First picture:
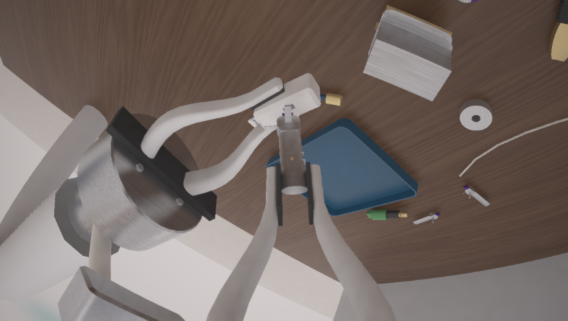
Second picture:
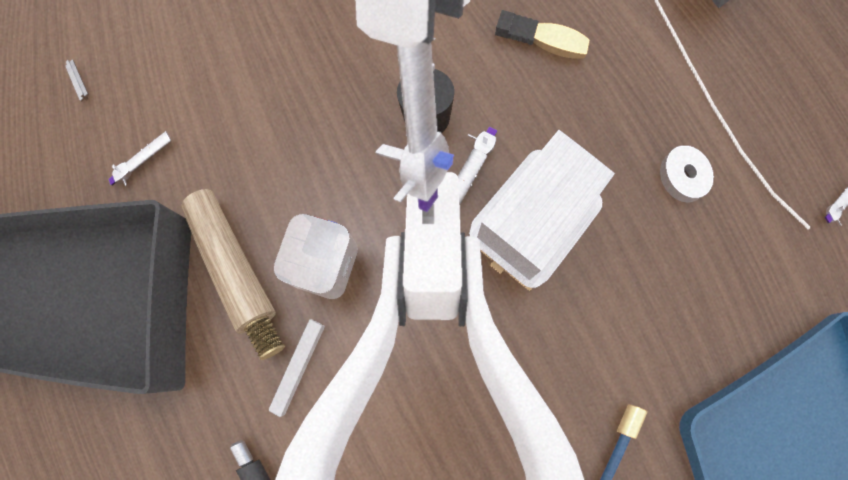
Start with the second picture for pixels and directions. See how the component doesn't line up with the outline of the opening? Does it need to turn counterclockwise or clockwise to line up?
counterclockwise
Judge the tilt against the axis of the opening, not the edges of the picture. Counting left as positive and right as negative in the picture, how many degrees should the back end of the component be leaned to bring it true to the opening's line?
-3°
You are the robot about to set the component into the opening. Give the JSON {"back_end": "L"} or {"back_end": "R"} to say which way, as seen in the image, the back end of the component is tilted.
{"back_end": "L"}
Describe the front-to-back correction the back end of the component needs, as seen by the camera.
Leaning toward the camera
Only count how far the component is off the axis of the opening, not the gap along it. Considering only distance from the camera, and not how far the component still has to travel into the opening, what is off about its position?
It is too close to the camera
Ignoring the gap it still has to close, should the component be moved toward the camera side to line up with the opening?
No
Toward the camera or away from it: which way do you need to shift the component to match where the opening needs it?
Away
